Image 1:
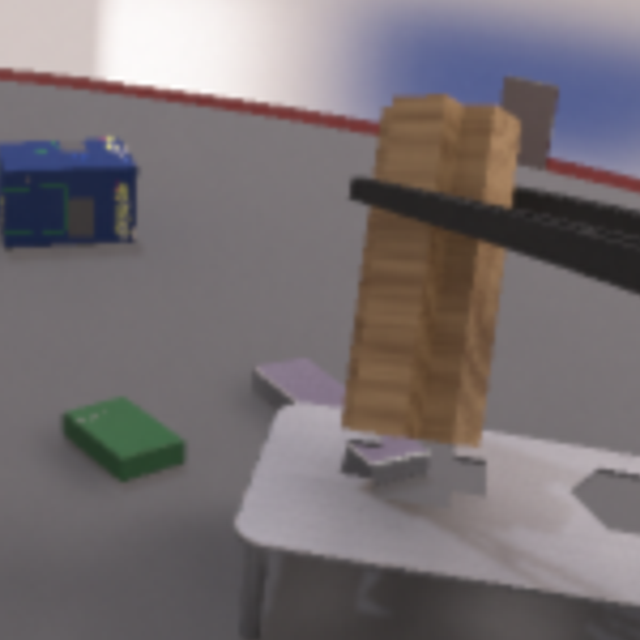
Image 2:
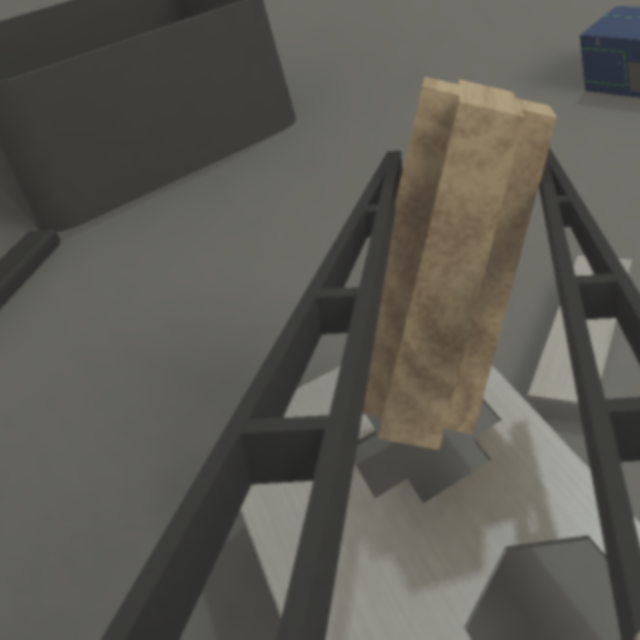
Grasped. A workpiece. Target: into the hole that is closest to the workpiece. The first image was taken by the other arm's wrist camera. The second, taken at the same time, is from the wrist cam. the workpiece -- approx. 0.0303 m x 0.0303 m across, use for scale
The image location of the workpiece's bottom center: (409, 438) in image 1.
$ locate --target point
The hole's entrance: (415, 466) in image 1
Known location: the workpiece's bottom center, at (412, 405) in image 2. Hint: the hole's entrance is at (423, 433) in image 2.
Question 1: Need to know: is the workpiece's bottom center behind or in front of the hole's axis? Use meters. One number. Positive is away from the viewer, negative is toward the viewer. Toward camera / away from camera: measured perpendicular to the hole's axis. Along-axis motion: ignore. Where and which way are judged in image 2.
0.0022
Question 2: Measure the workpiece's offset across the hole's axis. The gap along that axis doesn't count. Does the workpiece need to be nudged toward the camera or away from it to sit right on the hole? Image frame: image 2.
Toward it
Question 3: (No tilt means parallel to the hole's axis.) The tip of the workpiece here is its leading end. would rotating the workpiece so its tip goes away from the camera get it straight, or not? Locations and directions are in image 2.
yes
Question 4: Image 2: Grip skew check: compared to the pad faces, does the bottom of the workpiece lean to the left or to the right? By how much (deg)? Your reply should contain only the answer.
16 degrees left
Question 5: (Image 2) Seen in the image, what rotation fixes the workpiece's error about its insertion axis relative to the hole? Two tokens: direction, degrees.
anticlockwise 30
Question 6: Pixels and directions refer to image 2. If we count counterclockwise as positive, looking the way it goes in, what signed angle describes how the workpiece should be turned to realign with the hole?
30°
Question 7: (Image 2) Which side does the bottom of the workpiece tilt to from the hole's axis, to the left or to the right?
left
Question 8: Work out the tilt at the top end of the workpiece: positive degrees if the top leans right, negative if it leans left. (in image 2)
+25°
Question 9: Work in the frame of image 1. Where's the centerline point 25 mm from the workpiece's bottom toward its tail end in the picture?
(423, 333)
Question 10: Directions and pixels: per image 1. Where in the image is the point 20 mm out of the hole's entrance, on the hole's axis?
(427, 391)
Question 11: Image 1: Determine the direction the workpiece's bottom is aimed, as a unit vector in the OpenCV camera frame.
[-0.13, 0.98, 0.14]
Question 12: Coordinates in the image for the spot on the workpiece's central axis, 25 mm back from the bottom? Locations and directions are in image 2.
(435, 312)
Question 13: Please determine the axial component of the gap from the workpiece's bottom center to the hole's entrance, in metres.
0.0076
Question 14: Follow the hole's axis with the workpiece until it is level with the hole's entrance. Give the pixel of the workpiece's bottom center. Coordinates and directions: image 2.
(418, 428)
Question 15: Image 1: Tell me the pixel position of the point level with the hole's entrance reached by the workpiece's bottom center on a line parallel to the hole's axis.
(405, 465)
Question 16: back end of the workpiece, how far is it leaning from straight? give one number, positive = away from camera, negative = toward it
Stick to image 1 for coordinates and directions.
+27°
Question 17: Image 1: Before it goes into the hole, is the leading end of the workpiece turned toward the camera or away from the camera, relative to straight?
toward
